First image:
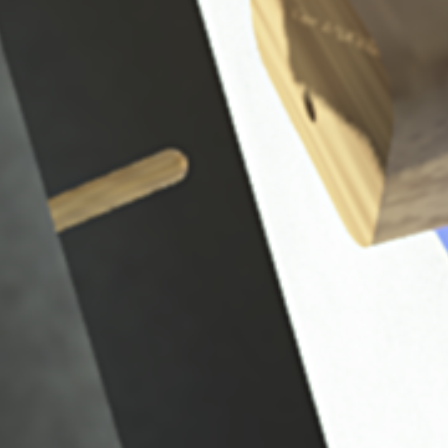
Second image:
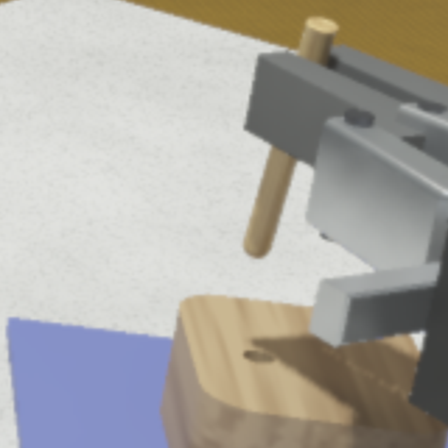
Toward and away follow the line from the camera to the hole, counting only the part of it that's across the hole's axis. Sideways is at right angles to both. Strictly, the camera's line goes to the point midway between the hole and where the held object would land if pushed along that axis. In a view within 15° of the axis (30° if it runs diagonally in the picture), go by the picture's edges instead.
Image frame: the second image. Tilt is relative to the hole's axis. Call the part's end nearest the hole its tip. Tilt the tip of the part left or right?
Right

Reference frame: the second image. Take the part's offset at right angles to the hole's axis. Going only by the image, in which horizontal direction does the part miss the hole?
Leftward

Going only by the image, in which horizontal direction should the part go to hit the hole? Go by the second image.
Rightward

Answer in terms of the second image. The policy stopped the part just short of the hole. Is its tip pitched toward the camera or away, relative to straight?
Its tip is pitched away from the camera.

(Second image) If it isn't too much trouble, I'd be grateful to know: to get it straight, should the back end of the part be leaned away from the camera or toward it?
Away

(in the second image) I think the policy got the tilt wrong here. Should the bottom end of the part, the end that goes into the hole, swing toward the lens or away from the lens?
toward
